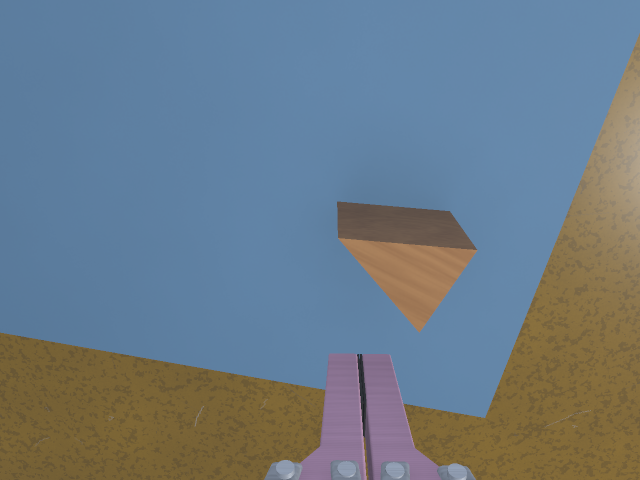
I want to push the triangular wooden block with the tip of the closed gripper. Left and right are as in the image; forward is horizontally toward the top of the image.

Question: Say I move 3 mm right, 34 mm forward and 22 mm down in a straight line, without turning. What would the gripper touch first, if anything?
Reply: The triangular wooden block
